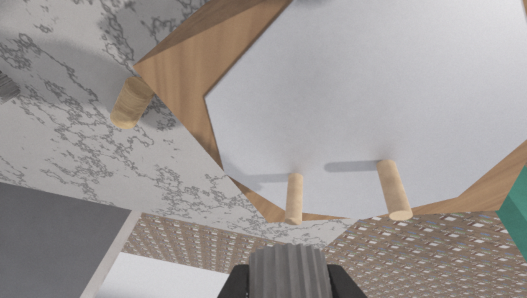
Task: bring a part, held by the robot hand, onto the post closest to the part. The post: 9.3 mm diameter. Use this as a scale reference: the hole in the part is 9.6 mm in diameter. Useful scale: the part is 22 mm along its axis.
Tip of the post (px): (293, 221)
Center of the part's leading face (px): (286, 257)
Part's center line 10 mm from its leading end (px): (288, 279)
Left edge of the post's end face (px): (284, 220)
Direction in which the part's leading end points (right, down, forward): [0.00, -0.71, 0.70]
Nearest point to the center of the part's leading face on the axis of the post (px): (291, 254)
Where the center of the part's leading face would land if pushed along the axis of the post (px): (288, 225)
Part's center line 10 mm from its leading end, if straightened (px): (285, 279)
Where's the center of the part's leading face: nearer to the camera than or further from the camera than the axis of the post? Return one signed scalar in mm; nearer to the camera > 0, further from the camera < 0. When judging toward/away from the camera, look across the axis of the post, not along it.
-5.9
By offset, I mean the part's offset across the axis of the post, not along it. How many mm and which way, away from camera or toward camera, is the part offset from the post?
5.9 mm away from the camera.
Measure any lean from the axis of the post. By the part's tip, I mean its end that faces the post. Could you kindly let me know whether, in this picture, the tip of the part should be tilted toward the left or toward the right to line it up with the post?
The tip should be tilted toward the right.
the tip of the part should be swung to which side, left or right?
right
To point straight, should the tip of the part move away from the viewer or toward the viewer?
toward
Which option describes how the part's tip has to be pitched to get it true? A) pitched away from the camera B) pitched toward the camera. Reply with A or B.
B
